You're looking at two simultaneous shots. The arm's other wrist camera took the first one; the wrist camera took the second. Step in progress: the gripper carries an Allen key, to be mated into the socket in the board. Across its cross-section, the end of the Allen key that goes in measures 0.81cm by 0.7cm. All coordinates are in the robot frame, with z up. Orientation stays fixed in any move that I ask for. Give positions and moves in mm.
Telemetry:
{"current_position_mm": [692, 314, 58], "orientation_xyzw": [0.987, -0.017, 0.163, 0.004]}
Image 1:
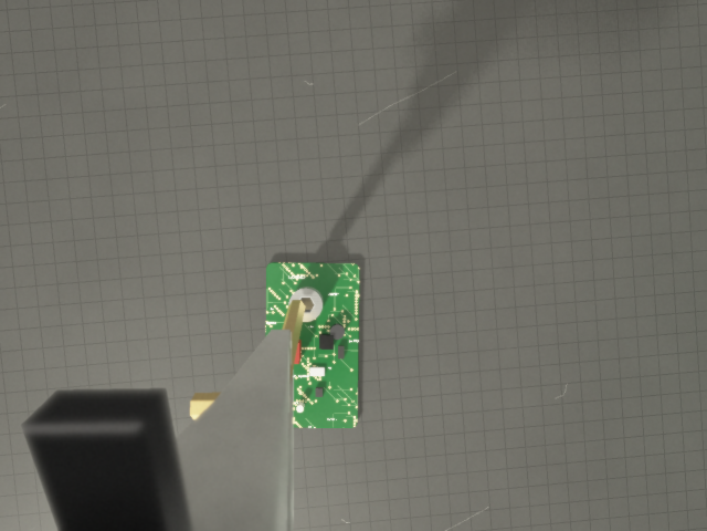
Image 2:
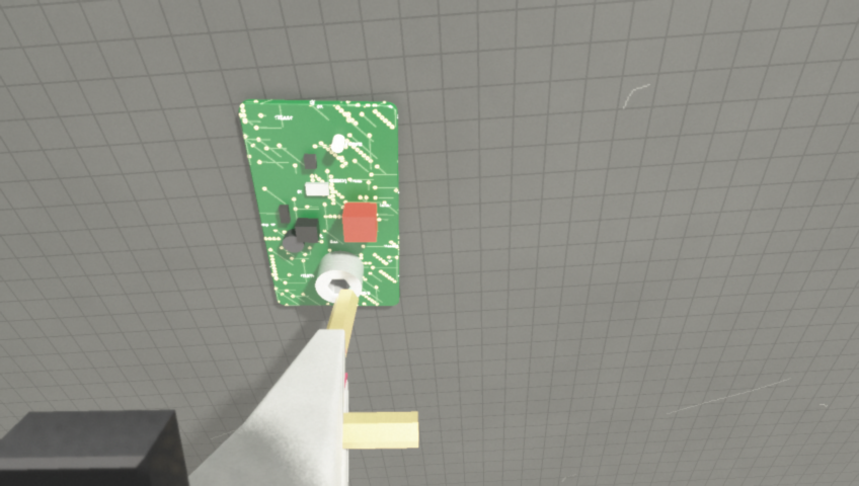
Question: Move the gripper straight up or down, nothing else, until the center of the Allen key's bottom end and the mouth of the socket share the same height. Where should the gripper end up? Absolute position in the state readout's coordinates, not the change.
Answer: [692, 314, 53]
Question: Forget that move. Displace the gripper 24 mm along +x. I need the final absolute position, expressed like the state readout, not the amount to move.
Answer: [716, 314, 58]
